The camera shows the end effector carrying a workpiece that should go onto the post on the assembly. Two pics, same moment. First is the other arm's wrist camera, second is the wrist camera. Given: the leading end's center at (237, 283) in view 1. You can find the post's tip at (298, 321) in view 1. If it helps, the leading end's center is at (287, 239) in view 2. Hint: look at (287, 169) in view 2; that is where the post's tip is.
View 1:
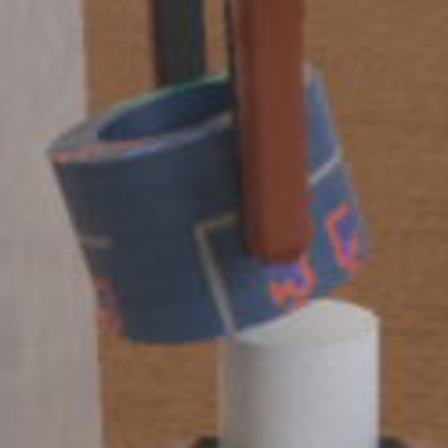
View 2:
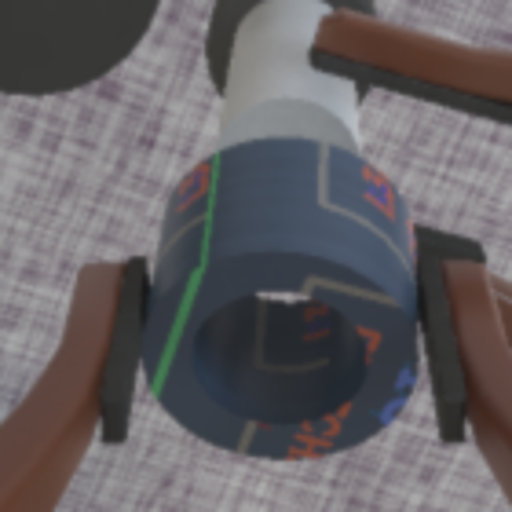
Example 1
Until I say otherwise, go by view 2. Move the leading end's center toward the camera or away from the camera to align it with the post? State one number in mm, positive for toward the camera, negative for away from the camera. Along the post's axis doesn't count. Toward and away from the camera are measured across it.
6.3

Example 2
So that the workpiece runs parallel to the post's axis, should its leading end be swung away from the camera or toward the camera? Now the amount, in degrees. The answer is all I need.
Away, 16.7 degrees

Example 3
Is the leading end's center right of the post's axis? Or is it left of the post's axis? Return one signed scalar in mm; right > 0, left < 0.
0.3

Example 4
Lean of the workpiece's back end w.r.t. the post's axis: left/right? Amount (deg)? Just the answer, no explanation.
Left, 0.7 degrees
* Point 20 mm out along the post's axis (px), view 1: (298, 128)
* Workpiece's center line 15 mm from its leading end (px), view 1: (193, 145)
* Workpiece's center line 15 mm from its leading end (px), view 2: (281, 334)
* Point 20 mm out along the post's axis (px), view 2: (283, 238)
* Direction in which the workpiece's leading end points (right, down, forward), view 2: [0.06, -0.51, 0.86]
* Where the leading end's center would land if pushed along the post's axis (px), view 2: (287, 223)
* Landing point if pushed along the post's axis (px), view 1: (238, 327)
